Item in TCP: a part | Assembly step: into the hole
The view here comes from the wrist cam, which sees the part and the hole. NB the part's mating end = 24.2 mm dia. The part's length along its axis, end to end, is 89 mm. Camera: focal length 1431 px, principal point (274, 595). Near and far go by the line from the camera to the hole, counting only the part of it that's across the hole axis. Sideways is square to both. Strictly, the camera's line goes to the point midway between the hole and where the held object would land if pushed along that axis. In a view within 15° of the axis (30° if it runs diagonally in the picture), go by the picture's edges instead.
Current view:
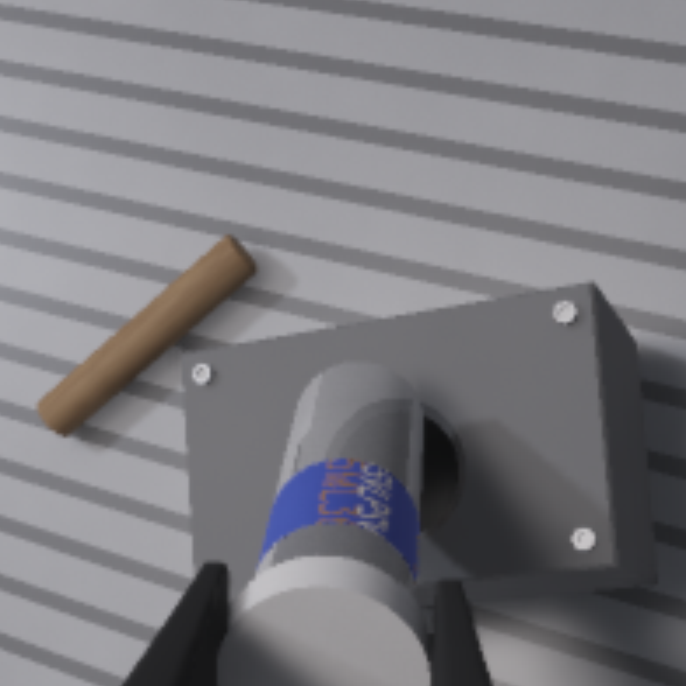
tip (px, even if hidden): (359, 420)
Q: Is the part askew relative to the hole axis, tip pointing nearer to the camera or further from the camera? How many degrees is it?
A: 29.2° further
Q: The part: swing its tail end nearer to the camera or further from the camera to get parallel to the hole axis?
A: further
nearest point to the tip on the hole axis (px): (375, 465)
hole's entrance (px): (392, 472)
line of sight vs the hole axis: 19.9°
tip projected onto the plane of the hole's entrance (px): (378, 429)
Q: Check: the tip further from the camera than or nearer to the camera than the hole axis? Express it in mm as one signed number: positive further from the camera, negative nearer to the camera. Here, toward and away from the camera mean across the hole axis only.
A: 6.6
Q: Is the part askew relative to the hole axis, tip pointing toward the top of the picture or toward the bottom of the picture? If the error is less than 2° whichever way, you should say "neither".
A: up
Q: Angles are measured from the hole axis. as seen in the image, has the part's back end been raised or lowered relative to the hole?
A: it's been lowered.
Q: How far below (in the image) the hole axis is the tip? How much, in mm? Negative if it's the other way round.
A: -6.3
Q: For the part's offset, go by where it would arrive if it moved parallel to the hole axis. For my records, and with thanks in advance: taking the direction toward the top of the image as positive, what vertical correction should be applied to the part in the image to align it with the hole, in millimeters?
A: -6.3 mm
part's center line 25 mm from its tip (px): (351, 477)
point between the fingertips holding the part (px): (329, 618)
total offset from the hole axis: 9.2 mm
